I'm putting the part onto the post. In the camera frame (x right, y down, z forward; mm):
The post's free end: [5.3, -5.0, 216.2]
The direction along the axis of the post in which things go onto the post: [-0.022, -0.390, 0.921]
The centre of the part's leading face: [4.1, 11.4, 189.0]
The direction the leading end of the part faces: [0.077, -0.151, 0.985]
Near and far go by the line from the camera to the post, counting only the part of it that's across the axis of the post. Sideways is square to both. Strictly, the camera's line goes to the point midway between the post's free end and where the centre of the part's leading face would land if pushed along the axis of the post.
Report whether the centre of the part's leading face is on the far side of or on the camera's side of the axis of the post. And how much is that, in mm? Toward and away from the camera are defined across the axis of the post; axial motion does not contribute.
far side, 4 mm

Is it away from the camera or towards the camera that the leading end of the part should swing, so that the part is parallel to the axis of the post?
towards

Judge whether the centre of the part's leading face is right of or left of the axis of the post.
left

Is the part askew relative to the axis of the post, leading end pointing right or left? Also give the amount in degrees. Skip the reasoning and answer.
right, 4°
